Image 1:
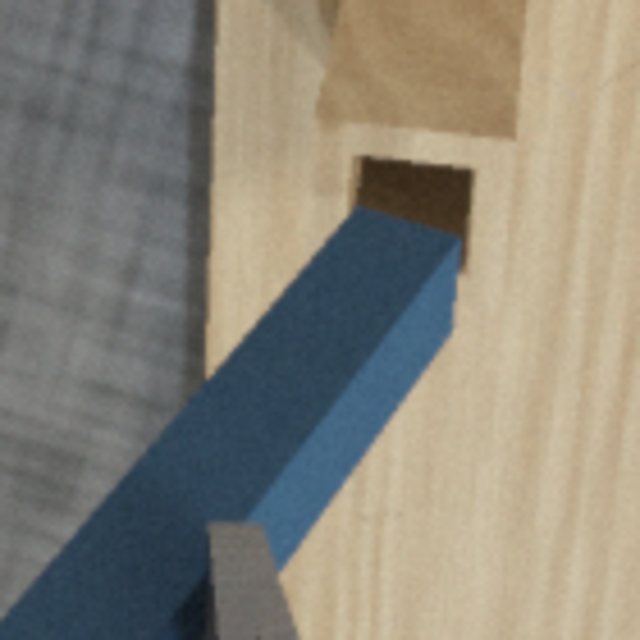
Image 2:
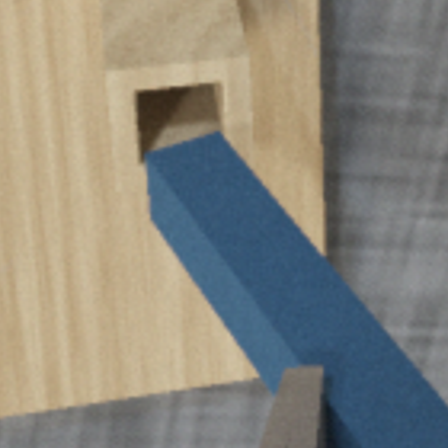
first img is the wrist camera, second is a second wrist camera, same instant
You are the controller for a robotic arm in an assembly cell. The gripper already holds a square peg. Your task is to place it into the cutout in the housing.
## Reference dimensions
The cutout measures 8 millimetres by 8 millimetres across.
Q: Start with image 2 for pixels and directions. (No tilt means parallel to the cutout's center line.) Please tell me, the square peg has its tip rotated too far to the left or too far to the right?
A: Too far to the left.
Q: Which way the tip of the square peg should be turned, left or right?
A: It should be turned to the right.
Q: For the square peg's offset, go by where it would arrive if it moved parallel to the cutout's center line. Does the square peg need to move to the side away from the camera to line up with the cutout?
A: No
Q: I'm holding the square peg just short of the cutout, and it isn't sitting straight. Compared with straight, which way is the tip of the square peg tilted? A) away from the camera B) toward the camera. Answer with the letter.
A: B
